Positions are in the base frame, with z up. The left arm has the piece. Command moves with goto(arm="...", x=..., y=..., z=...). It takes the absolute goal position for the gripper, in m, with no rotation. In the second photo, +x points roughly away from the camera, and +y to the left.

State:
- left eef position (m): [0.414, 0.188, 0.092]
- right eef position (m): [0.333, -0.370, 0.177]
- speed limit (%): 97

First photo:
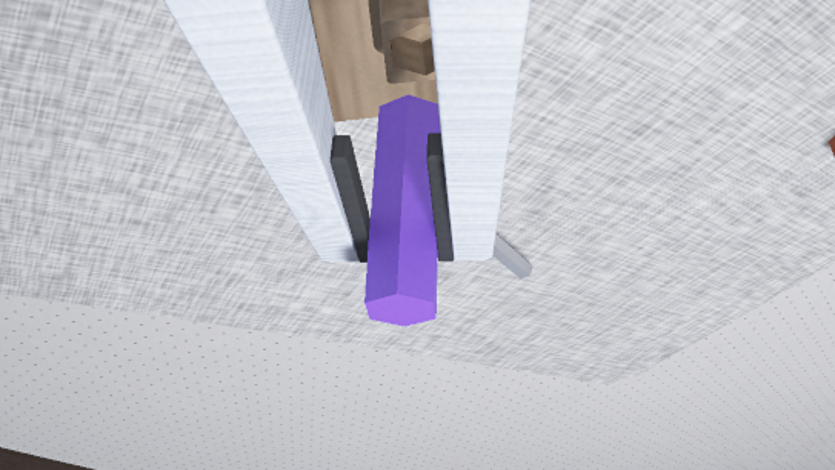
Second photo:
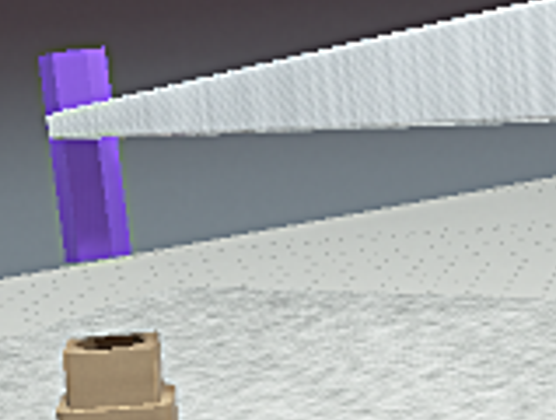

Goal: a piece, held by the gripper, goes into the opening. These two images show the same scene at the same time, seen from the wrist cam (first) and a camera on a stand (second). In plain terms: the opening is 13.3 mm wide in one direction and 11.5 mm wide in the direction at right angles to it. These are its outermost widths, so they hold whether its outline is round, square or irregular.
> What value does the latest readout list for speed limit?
97%
